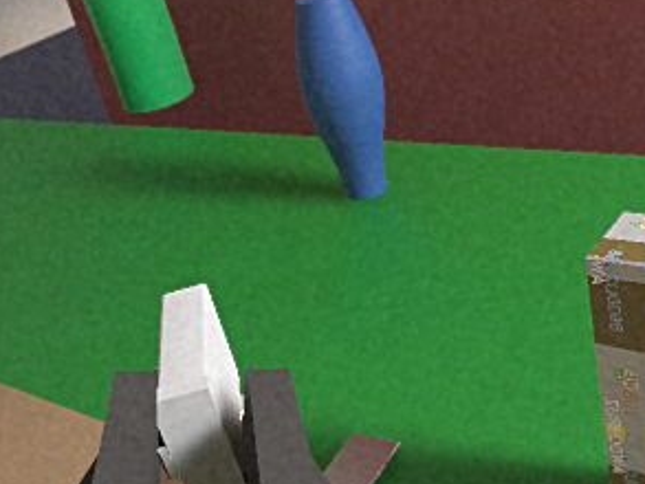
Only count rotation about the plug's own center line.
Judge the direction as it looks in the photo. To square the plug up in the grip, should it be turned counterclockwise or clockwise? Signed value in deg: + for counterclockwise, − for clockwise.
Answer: -18

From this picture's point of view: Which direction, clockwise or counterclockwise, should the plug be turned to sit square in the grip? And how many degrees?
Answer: clockwise, 18°

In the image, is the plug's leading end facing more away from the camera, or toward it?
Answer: away

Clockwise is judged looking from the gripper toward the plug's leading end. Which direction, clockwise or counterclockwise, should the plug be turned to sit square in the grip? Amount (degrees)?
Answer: clockwise, 18°

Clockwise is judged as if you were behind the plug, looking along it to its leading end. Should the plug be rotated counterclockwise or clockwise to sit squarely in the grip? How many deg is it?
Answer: clockwise, 18°
